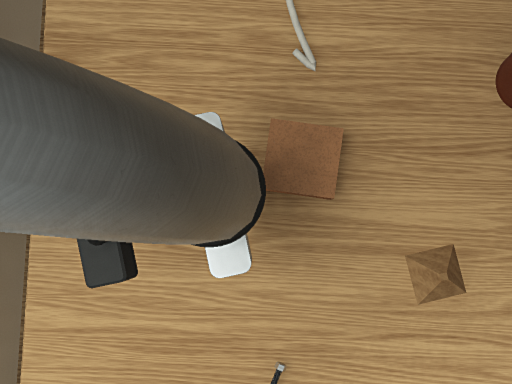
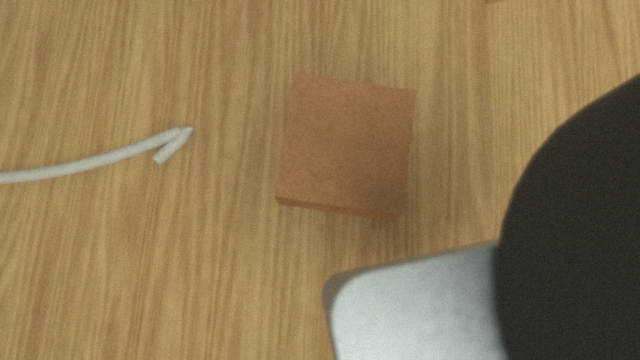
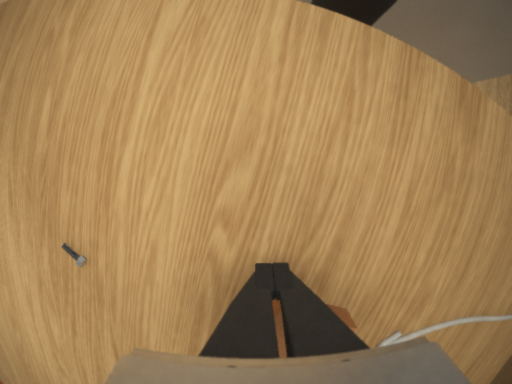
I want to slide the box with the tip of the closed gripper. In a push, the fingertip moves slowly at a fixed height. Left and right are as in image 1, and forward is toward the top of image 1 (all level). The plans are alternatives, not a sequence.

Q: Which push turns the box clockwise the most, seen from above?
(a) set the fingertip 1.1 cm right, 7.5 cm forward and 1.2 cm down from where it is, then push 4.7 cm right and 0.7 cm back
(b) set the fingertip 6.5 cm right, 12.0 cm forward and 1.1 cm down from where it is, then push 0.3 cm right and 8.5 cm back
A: (a)

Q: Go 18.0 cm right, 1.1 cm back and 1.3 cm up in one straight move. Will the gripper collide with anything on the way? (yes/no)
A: no

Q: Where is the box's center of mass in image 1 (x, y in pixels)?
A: (301, 159)

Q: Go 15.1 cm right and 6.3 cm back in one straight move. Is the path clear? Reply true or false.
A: true

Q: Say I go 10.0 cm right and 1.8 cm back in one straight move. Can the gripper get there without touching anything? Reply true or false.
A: true
